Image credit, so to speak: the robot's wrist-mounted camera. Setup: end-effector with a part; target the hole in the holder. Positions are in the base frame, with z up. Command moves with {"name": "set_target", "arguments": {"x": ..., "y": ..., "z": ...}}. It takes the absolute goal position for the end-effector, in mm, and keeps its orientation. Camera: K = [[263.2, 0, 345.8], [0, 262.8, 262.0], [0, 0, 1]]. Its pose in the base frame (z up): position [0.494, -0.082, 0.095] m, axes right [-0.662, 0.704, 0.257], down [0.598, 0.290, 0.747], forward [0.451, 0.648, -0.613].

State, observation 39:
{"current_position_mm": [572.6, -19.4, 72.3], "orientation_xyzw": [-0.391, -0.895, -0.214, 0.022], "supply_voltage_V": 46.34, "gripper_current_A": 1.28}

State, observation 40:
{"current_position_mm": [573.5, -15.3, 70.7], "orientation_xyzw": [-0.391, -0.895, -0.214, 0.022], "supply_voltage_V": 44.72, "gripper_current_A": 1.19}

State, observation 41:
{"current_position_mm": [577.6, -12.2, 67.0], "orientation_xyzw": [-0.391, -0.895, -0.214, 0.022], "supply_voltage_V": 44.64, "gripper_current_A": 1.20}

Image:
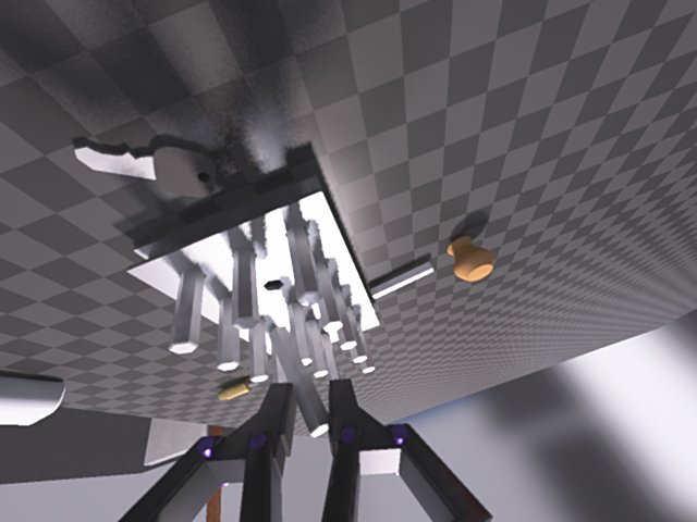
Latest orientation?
[-0.391, -0.895, -0.214, 0.022]

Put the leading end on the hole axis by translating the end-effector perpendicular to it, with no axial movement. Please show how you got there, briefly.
Now at [577.6, -12.2, 67.0]
Move by [-0.7, -0.3, 0.0]
x: 577.6 - 0.7 = 576.9
y: -12.2 - 0.3 = -12.5
z: 67.0 + 0.0 = 67.0
=> {"name": "set_target", "arguments": {"x": 576.9, "y": -12.5, "z": 67.0}}

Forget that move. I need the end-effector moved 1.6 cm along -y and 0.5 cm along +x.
{"name": "set_target", "arguments": {"x": 582.6, "y": -28.2, "z": 67.0}}
